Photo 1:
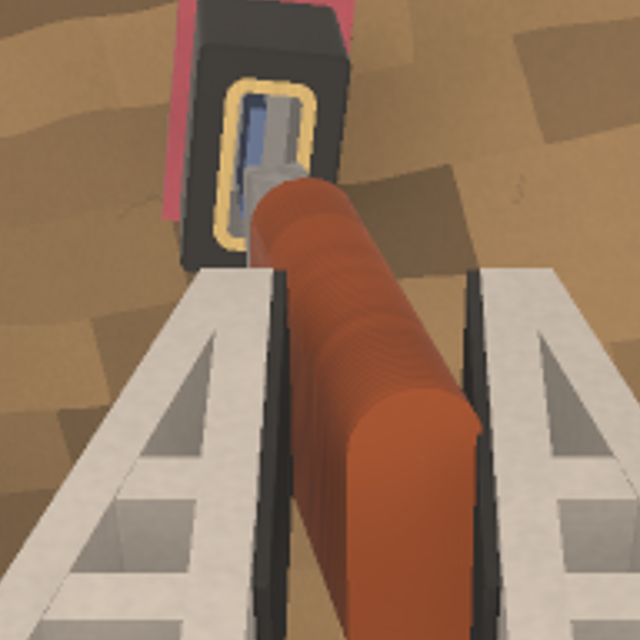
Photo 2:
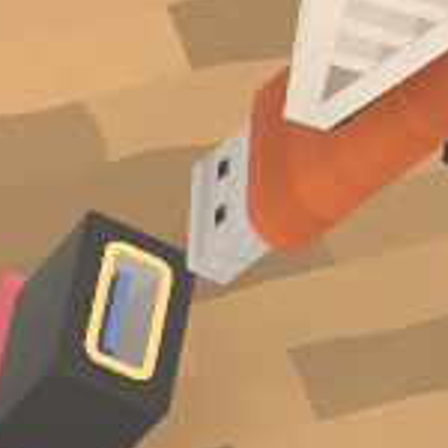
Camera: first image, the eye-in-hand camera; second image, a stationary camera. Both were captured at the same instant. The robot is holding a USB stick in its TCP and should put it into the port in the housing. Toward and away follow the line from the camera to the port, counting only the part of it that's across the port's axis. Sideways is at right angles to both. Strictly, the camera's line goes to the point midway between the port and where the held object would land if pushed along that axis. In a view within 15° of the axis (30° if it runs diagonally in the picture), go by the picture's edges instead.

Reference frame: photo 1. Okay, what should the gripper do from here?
Tilt the USB stick's back end 7° to the left, pivoting on its leading end. Twist it 7° clockwise, as seen from its back end. Then push it straight in.
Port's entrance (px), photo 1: [264, 168]
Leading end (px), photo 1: [274, 239]
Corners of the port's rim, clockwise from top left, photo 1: [240, 91], [303, 97], [287, 242], [226, 236]
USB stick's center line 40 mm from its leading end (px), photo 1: [391, 492]
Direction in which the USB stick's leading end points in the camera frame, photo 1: [-0.22, -0.44, 0.87]
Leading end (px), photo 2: [207, 226]
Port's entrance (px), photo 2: [129, 310]
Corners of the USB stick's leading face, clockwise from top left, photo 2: [191, 166], [230, 183], [223, 286], [184, 270]
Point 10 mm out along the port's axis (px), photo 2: [174, 261]
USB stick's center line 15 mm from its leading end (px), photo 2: [297, 156]
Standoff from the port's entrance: 16.9 mm
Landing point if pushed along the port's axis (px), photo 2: [130, 309]
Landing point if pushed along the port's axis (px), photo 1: [265, 166]
